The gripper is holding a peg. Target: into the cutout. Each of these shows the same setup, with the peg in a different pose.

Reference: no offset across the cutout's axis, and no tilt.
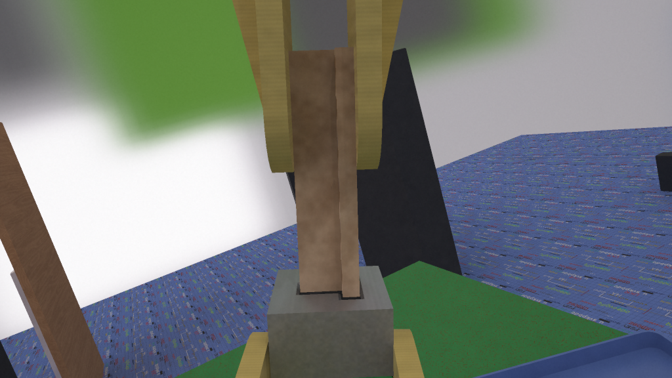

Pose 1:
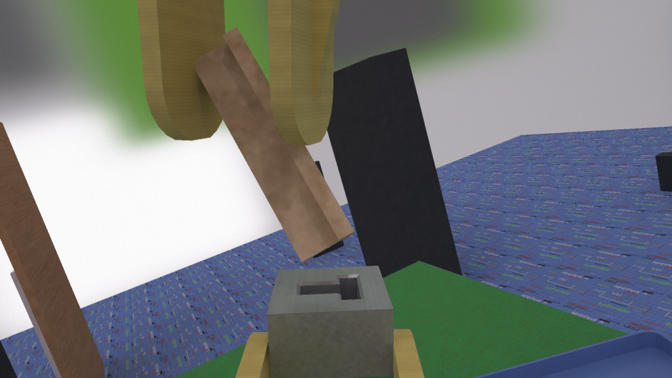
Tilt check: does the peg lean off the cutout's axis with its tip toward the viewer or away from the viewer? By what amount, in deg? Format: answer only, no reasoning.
20 degrees toward
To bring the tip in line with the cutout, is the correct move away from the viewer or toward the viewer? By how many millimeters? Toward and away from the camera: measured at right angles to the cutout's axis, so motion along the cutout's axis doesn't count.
1.9 mm away

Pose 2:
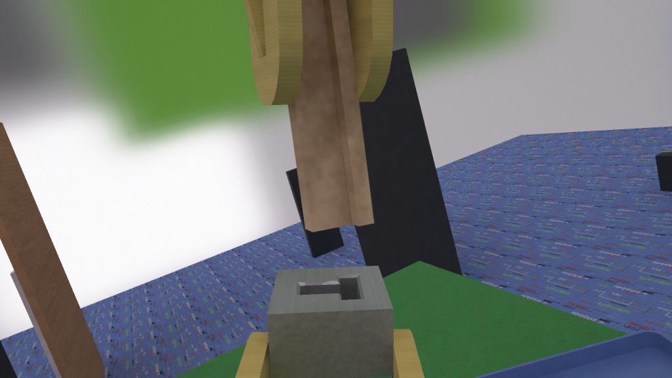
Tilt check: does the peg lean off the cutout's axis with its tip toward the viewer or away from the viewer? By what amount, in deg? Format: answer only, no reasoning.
5 degrees toward
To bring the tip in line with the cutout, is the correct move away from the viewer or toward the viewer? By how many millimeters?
1.2 mm toward

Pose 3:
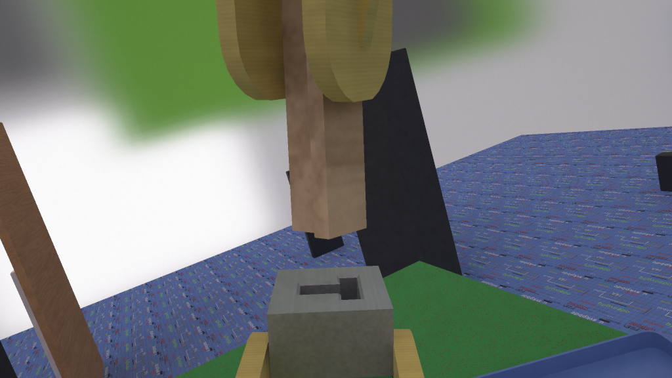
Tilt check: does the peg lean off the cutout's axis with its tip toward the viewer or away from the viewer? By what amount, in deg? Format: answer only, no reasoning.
5 degrees toward
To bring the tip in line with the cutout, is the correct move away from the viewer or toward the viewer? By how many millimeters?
4.4 mm away

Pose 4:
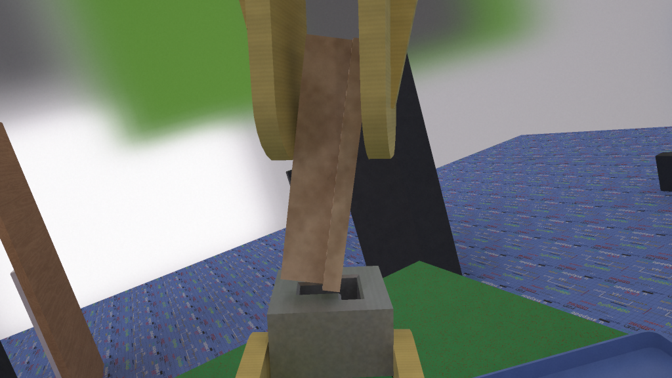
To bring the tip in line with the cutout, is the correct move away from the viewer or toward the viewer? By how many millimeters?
0.7 mm away

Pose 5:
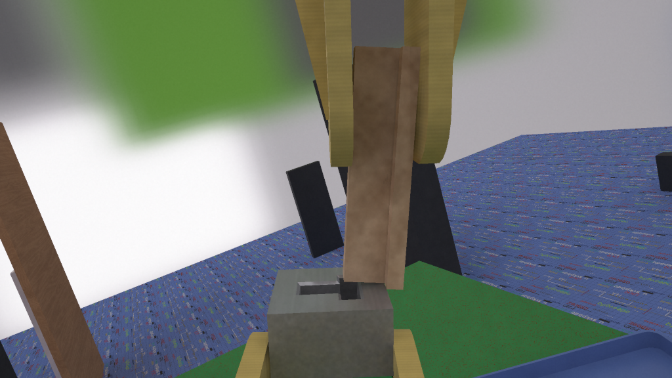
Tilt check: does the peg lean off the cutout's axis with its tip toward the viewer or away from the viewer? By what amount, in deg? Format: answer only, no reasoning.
0 degrees
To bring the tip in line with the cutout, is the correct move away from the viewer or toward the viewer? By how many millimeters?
2.6 mm toward

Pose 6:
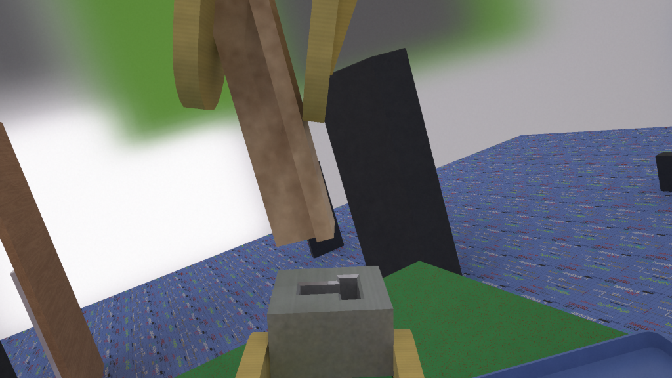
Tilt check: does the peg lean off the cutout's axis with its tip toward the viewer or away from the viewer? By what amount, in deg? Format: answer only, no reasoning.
0 degrees
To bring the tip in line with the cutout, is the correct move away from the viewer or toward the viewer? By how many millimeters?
0.1 mm away

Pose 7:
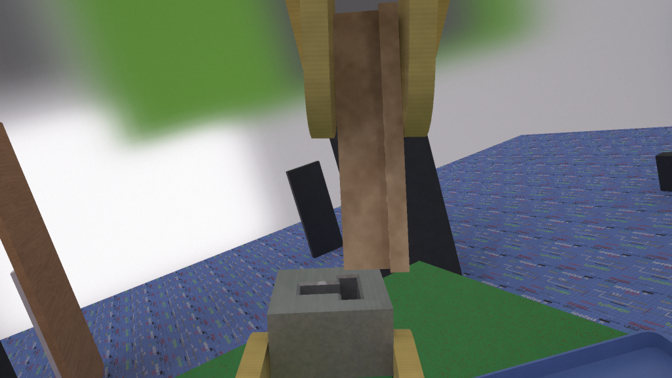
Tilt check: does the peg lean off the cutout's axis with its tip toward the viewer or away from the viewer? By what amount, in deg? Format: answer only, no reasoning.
9 degrees toward
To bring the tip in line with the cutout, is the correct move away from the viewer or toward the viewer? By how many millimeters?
6.4 mm away
